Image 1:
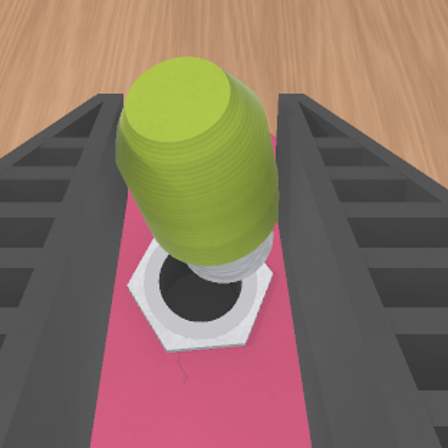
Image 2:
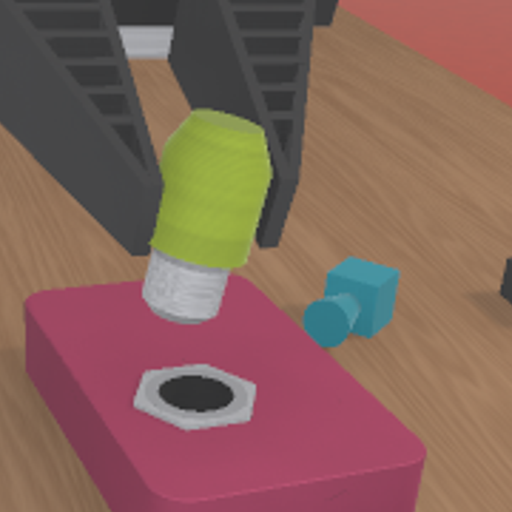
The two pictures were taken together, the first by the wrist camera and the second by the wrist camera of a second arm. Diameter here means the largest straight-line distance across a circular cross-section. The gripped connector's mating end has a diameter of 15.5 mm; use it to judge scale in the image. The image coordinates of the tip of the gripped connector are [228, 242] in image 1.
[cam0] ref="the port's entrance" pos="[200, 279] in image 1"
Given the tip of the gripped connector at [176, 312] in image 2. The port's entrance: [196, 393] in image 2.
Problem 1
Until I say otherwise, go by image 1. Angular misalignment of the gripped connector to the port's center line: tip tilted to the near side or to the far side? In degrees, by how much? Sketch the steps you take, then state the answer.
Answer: If it were straight, the gripped connector would be seen about 28° from end-on
It's seen about 28° from end-on
Its rear end leans 28 - 28 = 0°
=> 0 degrees

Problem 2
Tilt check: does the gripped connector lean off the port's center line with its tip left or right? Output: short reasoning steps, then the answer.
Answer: Tip at [228, 242]
30 mm back along its center line: [191, 137]
If it were straight, that would be at [235, 132]
The difference has a component of 44.0 px left
At about 7.42 px/mm, that's 44.0 / 7.42 = 5.9 mm
Its rear end leans asin(5.9 / 30) = 11° that way, so its tip points right
=> Right

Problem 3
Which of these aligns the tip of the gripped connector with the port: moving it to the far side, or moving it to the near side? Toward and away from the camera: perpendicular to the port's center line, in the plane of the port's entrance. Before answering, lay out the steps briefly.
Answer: Image 1: tip at [228, 242], port at [200, 279]
Image 2: tip at [176, 312], port at [196, 393]
Let g be the gap along the axis, d the offset away from image 1's camera, and s the offset to the right in image 1
s ≈ 4.8 mm
In image 1 it looks 5.6 mm out along the axis: 0.42 g + 0.91 d - 0.04 s = 5.6
In image 2 it looks 15.6 mm out along the axis: 0.88 g - 0.45 d - 0.14 s = 15.6
Solving: g = 17.6 mm, d = -1.8 mm
=> Far side
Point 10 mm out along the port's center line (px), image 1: [200, 253]
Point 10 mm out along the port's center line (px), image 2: [199, 349]
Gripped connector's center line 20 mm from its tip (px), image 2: [202, 217]
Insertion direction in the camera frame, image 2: [-0.06, 0.84, 0.54]
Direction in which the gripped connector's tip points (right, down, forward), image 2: [-0.25, 0.85, 0.47]
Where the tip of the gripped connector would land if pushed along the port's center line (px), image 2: [171, 390]
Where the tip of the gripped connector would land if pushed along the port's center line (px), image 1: [225, 289]
